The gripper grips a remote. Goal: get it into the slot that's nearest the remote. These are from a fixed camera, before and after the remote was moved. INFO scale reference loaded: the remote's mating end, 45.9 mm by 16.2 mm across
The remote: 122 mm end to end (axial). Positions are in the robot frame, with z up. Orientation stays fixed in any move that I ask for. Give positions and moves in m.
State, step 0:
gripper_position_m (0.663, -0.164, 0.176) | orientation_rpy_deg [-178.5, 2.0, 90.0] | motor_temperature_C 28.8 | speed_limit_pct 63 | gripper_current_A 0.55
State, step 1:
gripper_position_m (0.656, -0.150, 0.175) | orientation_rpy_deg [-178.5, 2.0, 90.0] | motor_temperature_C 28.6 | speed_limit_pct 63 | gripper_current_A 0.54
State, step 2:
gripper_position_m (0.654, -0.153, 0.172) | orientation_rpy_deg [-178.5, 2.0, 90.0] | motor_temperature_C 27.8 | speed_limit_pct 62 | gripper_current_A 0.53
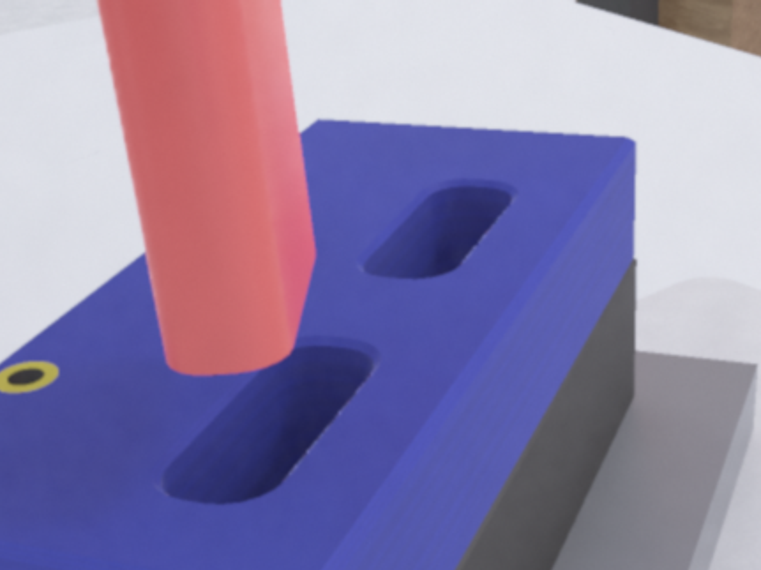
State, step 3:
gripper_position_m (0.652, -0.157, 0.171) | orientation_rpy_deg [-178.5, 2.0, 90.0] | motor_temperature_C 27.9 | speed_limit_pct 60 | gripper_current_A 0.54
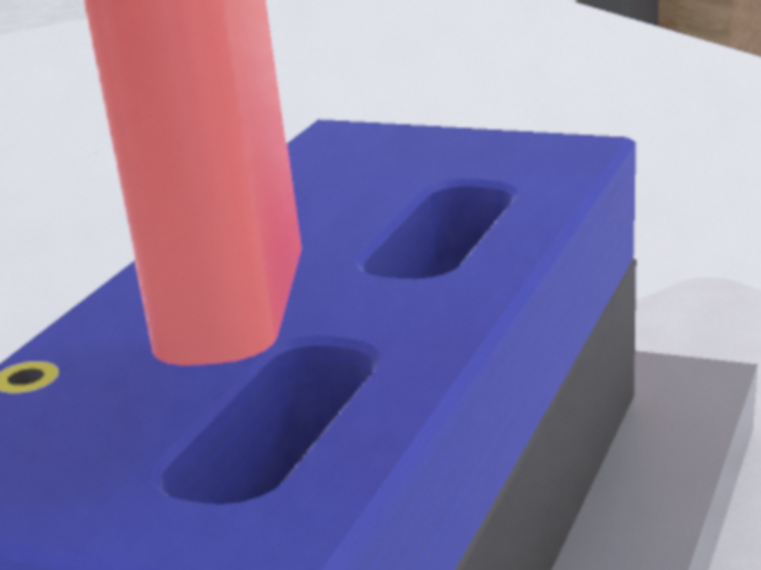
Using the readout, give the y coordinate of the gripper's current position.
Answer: -0.157 m
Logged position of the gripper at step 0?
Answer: (0.663, -0.164, 0.176)
